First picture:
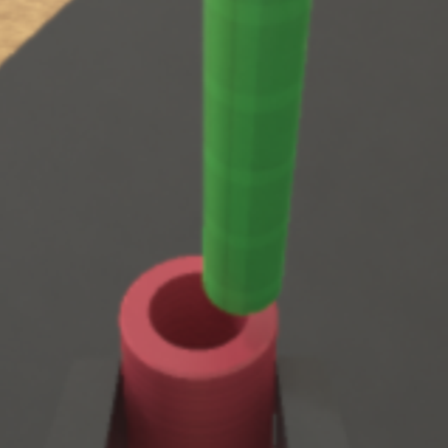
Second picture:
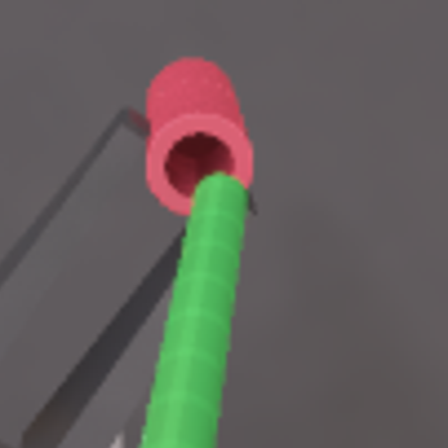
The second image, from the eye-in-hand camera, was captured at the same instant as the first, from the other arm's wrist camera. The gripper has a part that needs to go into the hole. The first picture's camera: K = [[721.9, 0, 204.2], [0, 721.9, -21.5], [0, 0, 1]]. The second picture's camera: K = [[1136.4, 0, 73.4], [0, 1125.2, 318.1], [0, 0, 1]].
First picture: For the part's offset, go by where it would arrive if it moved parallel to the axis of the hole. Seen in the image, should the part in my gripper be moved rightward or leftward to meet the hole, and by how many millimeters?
Leftward, 5 mm
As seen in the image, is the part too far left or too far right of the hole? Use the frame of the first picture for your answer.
Too far right
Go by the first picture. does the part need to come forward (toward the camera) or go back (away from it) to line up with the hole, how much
back, 1 mm
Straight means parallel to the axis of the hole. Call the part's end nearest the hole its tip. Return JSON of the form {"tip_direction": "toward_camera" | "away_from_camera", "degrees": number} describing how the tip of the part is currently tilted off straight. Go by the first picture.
{"tip_direction": "away_from_camera", "degrees": 14}
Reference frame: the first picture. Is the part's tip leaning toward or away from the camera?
It's leaning away from the camera.
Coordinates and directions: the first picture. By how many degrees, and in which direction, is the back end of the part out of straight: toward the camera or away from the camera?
14°, toward the camera
